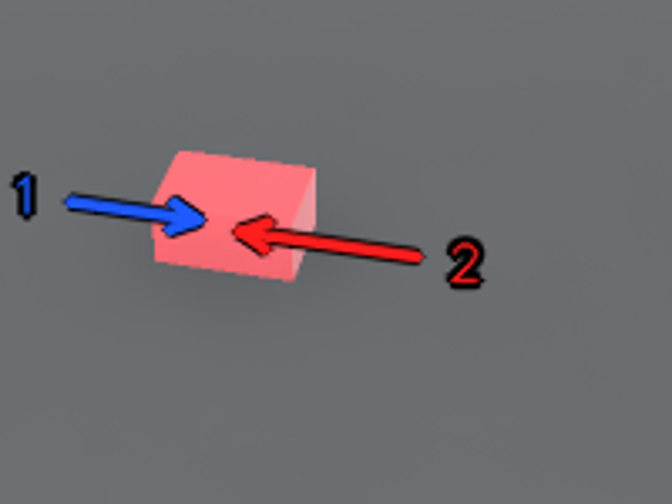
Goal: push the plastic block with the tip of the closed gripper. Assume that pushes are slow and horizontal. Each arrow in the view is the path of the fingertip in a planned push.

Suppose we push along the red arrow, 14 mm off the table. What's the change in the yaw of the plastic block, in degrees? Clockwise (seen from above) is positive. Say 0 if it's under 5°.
18
